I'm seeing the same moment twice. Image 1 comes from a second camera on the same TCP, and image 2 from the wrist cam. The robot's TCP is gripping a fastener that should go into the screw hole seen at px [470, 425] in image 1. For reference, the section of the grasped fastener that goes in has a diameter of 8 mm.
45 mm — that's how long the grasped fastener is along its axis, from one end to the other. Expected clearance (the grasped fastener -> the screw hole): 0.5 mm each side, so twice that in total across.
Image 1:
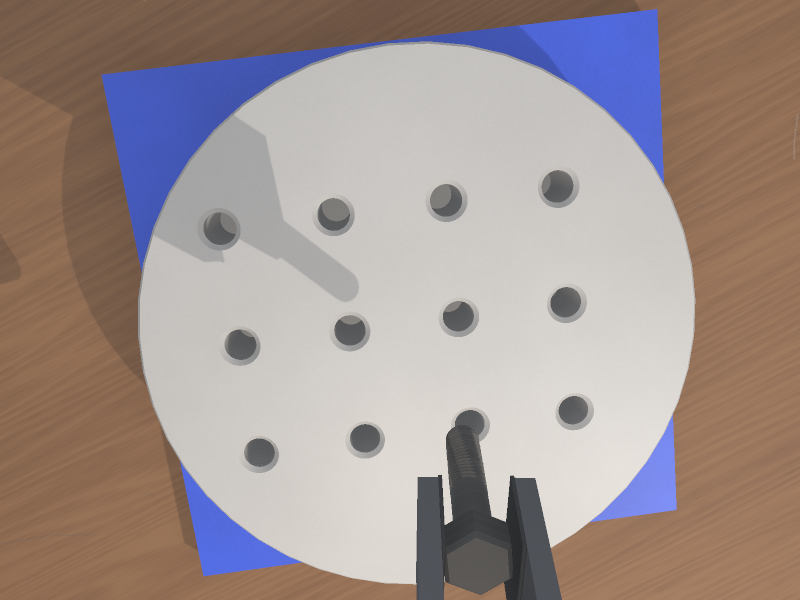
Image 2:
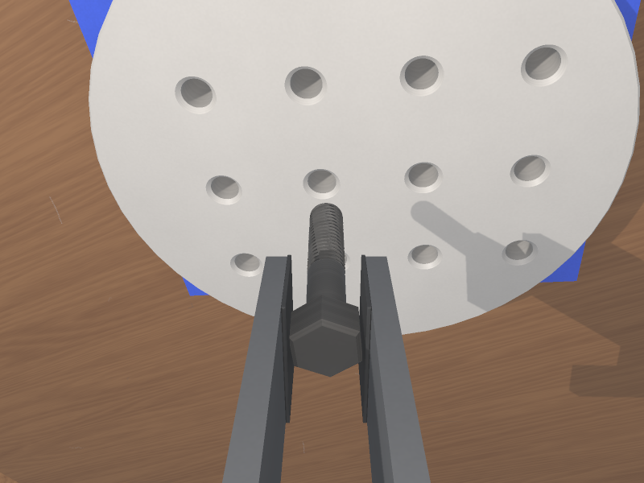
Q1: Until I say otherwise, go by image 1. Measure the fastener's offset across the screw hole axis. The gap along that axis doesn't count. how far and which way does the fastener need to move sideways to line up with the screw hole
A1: 3 mm right
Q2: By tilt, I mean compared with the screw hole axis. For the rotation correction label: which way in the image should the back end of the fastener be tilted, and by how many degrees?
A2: Right, 6.1°
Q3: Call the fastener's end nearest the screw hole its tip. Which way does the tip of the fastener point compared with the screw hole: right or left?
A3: Right
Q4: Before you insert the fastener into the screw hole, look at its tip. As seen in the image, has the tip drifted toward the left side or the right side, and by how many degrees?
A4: The right side, 6.1 degrees
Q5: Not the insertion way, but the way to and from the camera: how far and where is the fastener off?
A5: 15 mm too close to the camera
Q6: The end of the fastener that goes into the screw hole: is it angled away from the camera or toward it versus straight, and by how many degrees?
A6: Toward the camera, 5.9°
